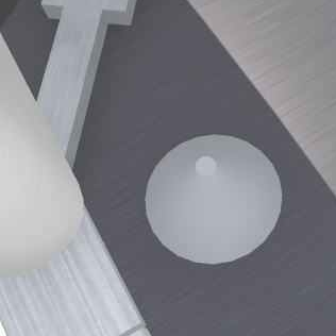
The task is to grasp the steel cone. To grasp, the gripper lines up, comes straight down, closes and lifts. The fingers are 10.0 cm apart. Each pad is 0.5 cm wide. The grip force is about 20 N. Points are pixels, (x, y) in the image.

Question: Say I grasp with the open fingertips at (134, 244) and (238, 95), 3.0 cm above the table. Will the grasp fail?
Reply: Yes.
